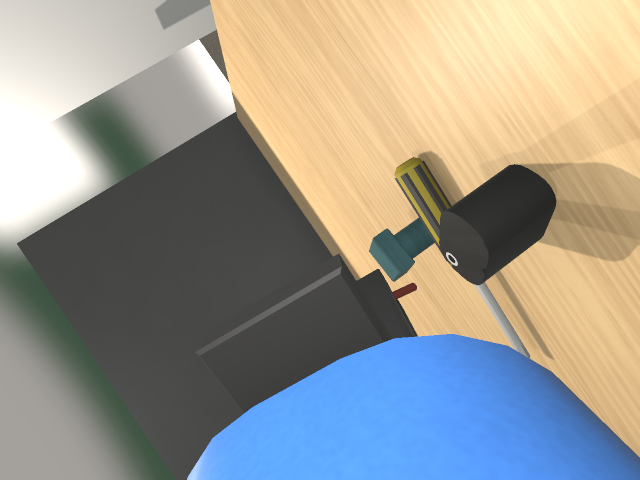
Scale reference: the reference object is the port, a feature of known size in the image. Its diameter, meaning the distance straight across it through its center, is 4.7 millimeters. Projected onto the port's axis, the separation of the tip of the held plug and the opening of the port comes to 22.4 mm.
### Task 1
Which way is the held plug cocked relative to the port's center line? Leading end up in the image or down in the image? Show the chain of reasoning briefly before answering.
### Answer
Leading end at (415, 285)
10 mm back along its center line: (396, 294)
If it were straight, that would be at (398, 298)
The difference has a component of 4.1 px up in the image
At about 2.2 px/mm, that's 4.1 / 2.2 = 1.9 mm
Its rear end leans asin(1.9 / 10) = 11° that way, so its leading end points down in the image
Final answer: down
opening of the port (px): (451, 259)
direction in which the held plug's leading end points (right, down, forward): [0.91, -0.38, 0.18]
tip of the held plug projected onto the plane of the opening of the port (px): (451, 258)
